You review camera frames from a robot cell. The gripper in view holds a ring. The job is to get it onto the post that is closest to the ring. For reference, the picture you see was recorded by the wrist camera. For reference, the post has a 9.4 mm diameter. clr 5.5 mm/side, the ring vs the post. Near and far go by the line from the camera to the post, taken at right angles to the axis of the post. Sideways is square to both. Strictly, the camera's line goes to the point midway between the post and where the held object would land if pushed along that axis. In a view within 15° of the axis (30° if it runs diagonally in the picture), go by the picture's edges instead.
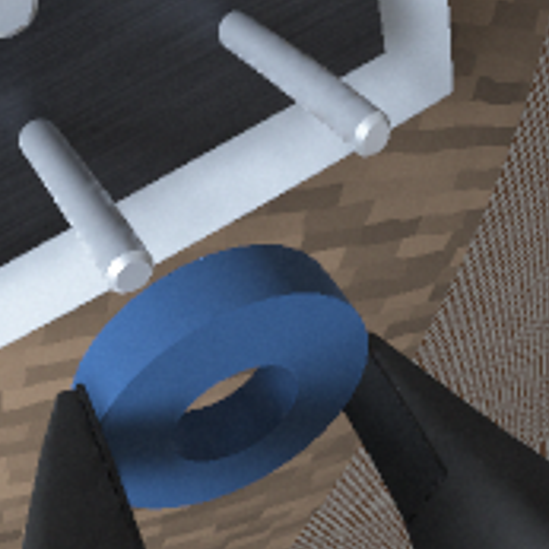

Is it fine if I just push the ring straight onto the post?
Yes. It's lined up and straight, so slide it straight on.

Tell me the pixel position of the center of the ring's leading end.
(209, 365)

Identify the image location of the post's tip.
(133, 276)

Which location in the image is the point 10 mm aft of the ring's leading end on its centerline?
(236, 416)

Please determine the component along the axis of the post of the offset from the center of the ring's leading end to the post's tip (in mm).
23 mm

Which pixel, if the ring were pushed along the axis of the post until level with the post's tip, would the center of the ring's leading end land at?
(146, 266)

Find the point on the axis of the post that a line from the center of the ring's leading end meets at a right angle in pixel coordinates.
(193, 375)

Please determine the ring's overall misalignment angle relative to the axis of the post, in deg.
2°
